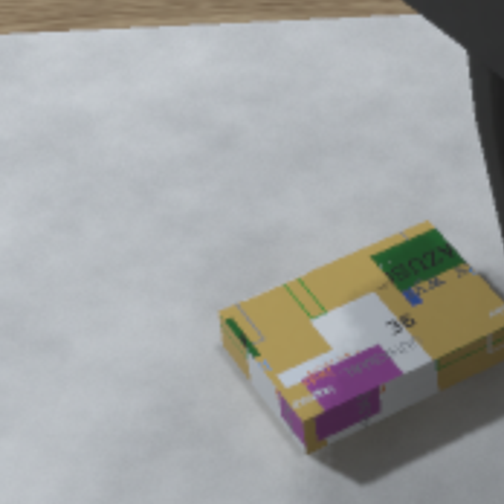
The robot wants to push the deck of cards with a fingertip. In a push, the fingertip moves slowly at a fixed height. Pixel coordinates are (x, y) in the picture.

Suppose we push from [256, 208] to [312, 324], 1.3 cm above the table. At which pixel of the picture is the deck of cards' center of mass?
[369, 332]

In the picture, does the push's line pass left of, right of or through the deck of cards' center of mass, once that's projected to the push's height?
Left of it

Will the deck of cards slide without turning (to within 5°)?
No.
